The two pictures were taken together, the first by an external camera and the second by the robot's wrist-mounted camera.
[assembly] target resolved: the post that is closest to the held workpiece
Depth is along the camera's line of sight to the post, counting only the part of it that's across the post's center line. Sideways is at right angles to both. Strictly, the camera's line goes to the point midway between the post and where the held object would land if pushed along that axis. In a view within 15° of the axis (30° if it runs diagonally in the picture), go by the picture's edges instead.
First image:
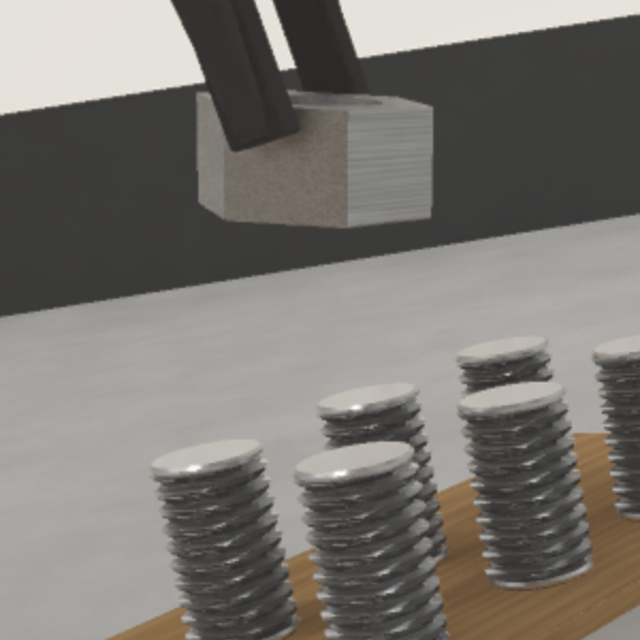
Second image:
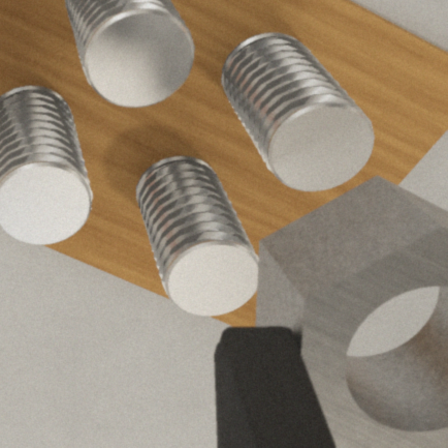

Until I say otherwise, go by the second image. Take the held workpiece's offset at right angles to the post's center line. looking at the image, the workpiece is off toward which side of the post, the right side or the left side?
the left side

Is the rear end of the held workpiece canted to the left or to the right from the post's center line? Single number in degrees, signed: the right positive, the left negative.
6.9

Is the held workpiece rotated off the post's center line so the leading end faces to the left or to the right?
Left

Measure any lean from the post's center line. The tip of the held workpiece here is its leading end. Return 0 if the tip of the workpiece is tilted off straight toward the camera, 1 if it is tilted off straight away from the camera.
1

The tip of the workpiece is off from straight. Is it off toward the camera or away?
away
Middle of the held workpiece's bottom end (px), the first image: (314,211)
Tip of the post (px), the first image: (353,457)
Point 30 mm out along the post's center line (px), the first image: (316,268)
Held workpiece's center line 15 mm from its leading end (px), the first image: (314,113)
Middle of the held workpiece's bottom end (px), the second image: (366,293)
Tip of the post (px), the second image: (321,149)
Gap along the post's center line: 37.9 mm
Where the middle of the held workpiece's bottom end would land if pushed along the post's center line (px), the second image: (279,155)
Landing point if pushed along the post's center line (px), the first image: (359,446)
